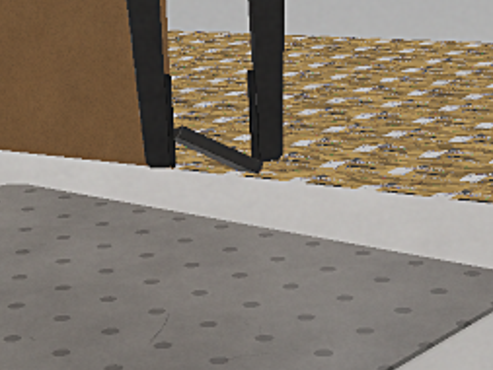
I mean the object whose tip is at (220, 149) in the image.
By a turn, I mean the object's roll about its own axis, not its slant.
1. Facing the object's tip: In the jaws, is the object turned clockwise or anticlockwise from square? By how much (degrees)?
Clockwise, 28.0°
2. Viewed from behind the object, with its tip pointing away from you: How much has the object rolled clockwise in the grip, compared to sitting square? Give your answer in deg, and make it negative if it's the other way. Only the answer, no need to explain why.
-28.0
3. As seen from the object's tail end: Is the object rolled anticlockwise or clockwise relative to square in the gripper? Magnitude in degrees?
Anticlockwise, 28.0°
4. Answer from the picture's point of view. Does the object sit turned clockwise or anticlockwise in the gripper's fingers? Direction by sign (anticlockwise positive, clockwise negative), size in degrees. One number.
-28.0
